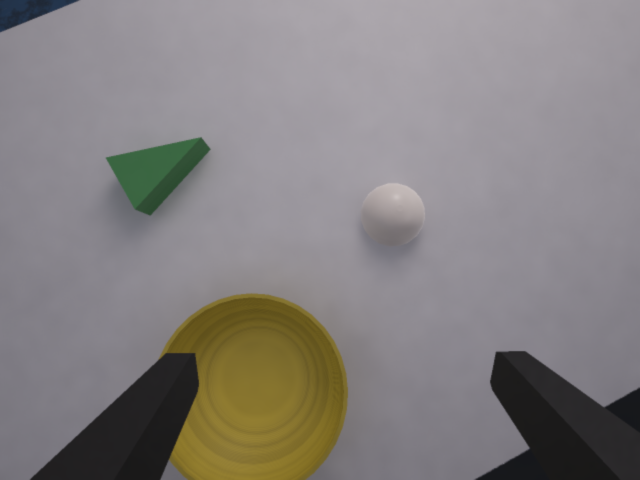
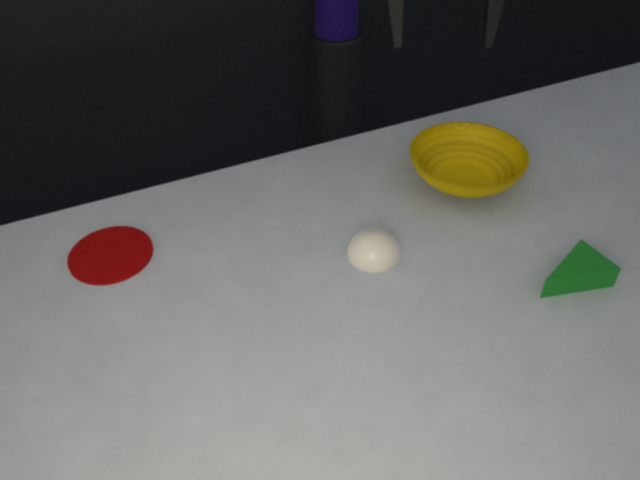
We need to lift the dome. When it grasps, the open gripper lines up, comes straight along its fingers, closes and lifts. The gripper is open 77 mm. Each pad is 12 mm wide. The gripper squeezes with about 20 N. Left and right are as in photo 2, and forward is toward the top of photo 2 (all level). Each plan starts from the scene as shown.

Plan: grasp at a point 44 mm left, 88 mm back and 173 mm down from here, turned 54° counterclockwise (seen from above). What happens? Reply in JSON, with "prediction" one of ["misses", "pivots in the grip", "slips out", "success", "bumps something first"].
{"prediction": "slips out"}

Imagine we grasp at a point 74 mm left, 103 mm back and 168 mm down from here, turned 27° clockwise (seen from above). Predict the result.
The fingers miss it, and close on air.

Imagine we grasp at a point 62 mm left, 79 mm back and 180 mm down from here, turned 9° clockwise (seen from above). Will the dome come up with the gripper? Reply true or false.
true
